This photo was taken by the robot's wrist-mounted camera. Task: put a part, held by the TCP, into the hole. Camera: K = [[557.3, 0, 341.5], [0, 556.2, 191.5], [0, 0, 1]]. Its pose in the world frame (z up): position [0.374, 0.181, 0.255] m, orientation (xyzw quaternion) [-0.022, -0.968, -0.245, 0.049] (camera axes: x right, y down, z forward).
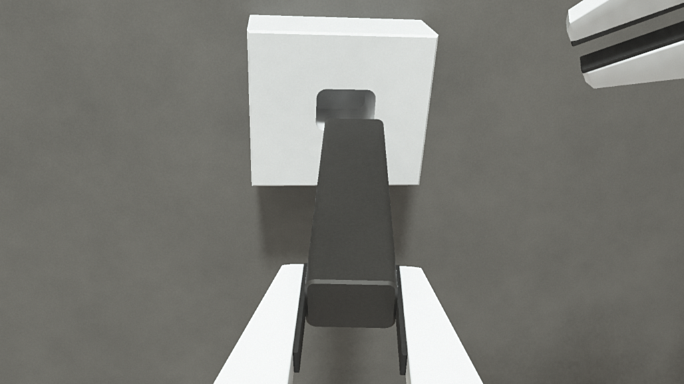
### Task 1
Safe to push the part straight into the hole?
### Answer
No. Swing the part's tail end 8 deg right, pivoting on its leading end. Turn it 3 deg clockwise, as seen from its tail end. Then slide it straight in.
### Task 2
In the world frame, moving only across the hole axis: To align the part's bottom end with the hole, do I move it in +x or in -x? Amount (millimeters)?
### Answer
0 mm
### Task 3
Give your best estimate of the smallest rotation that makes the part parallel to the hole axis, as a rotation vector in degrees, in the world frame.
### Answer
[4, -8, 0]
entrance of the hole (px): (345, 110)
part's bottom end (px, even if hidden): (353, 136)
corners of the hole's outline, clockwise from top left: (316, 88), (376, 89), (373, 131), (315, 130)
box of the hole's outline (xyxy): [315, 88, 376, 131]
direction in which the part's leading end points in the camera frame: [0.03, -0.53, 0.85]
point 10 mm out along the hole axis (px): (348, 118)
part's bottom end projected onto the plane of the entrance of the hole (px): (345, 110)
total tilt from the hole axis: 9 deg
